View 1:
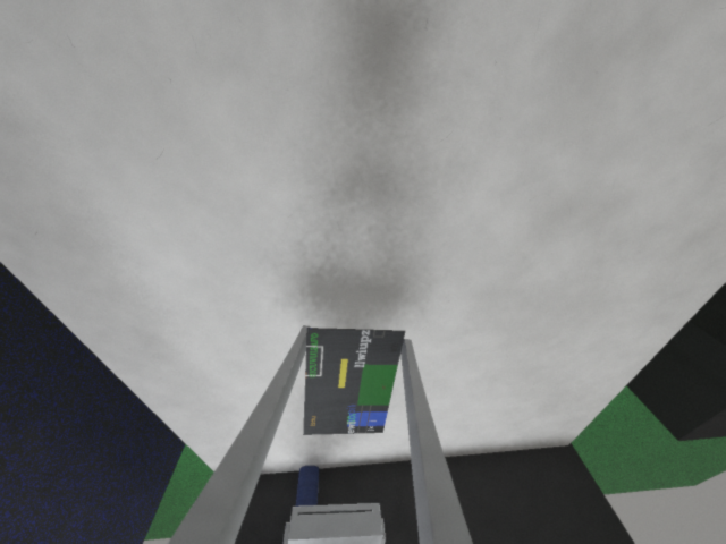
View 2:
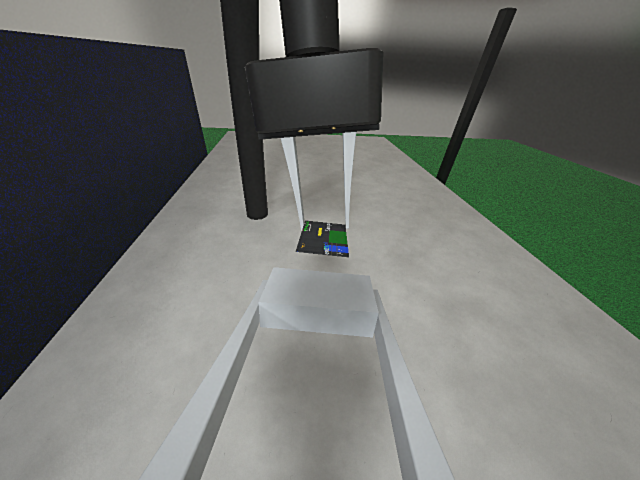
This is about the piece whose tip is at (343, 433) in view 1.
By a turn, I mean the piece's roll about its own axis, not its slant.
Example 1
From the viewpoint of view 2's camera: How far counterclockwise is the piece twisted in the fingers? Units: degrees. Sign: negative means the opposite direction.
-10
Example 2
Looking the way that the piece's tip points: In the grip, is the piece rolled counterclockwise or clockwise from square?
counterclockwise
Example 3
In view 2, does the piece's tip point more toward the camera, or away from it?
toward
